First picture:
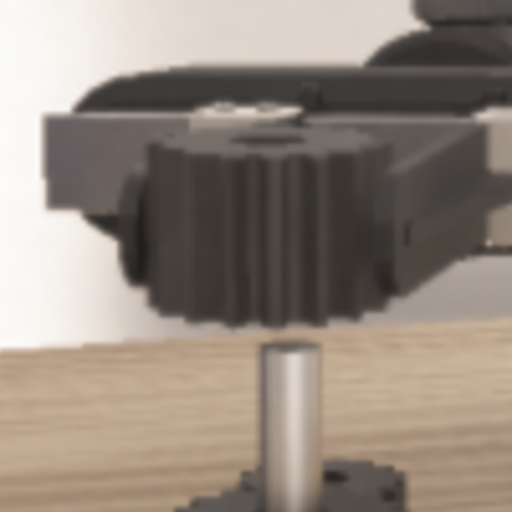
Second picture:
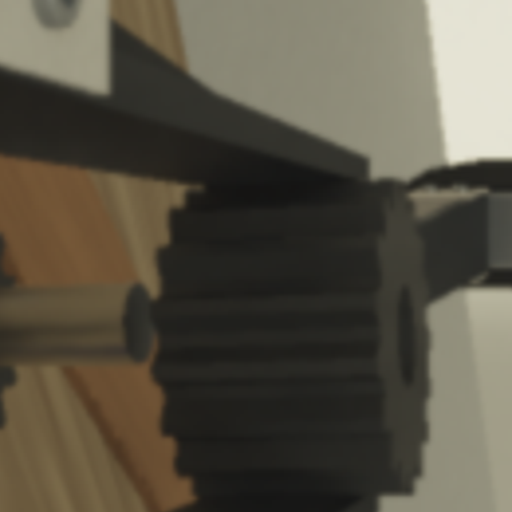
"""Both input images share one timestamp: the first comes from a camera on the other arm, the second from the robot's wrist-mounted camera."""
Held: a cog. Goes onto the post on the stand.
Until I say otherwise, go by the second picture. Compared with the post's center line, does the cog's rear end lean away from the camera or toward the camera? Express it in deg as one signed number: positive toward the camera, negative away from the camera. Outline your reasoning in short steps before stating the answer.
If it were straight, the cog would be seen about 69° from end-on
It's seen about 72° from end-on
Its rear end leans 72 - 69 = 3° away from the camera, so its leading end points toward the camera
So: -3

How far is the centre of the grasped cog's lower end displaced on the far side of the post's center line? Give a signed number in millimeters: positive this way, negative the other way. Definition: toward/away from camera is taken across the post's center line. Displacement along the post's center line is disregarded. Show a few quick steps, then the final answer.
The second picture: leading end at (202, 343), post at (139, 323)
The first picture: leading end at (269, 302), post at (290, 346)
Let g be the gap along the axis, d the offset away from the second picture's camera, and s the offset downward in the second picture
s ≈ 2.3 mm
In the second picture it looks 6.8 mm out along the axis: 0.92 g + 0.4 d = 6.8
In the first picture it looks 6.0 mm out along the axis: 0.98 g - 0.18 d + 0.05 s = 6.0
Solving: g = 6.4 mm, d = 2.2 mm
So: 2.2

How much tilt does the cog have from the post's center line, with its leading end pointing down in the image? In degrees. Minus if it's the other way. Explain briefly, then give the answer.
Leading end at (202, 343)
20 mm back along its center line: (382, 337)
If it were straight, that would be at (380, 340)
The difference has a component of 2.6 px up in the image
At about 9.53 px/mm, that's 2.6 / 9.53 = 0.3 mm
Its rear end leans asin(0.3 / 20) = 1° that way, so its leading end points down in the image
So: 1
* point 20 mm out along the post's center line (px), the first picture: (289, 203)
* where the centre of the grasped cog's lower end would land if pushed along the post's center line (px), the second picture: (147, 344)
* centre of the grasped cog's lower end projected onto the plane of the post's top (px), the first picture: (269, 348)
